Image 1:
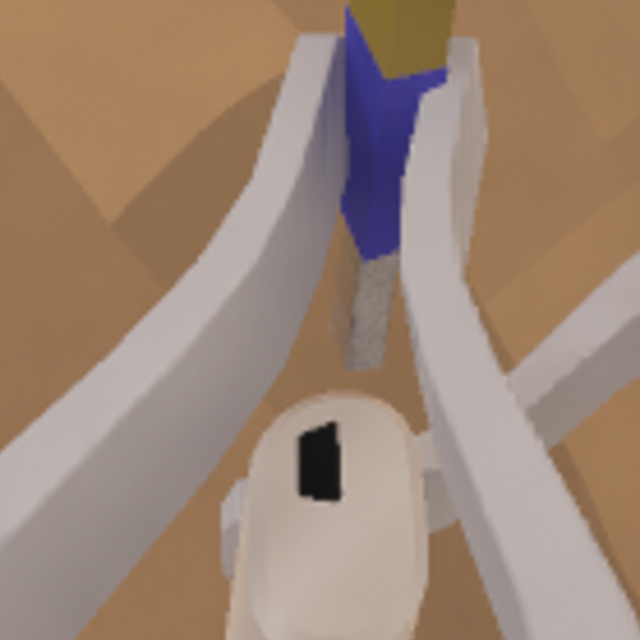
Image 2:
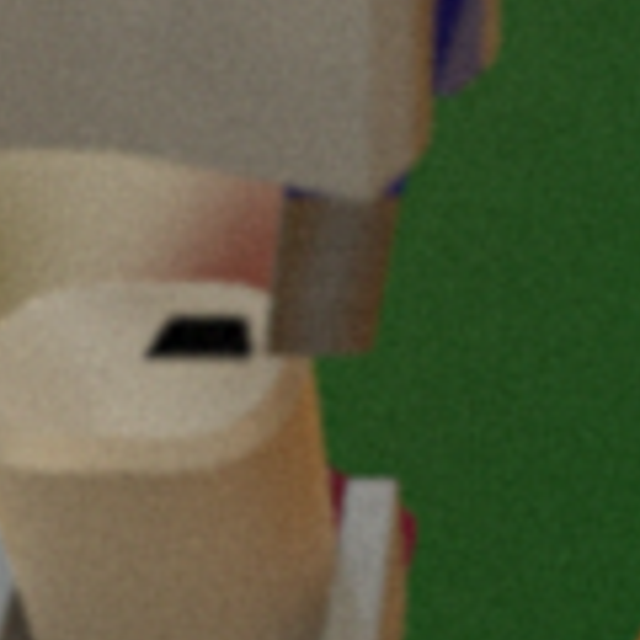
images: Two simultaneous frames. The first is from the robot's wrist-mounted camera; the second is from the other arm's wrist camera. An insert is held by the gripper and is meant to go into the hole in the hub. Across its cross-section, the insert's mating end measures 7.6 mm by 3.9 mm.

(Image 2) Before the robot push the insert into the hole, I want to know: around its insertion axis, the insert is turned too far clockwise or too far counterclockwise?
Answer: Too far counterclockwise
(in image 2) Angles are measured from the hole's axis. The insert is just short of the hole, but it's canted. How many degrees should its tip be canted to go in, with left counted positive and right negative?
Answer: -11°
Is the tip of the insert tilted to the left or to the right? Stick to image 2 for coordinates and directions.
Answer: The tip is tilted to the left.
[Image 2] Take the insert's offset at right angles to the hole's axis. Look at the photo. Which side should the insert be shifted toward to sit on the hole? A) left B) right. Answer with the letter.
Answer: A
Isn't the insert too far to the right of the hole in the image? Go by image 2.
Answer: Yes
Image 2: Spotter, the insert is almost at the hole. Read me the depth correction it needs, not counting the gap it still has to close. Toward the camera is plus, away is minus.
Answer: -6.0 mm
